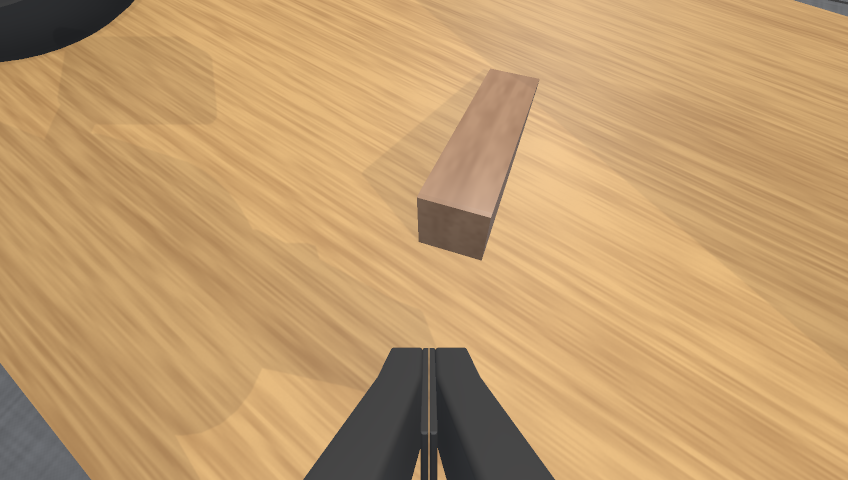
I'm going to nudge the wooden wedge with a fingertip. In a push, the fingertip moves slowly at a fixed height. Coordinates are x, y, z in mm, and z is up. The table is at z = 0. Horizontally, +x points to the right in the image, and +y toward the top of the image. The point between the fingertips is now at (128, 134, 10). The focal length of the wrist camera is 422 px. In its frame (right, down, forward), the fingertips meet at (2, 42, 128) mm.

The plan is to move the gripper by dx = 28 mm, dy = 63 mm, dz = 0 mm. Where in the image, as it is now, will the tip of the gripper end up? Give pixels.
(500, 208)

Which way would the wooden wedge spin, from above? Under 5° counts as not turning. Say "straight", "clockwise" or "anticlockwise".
anticlockwise
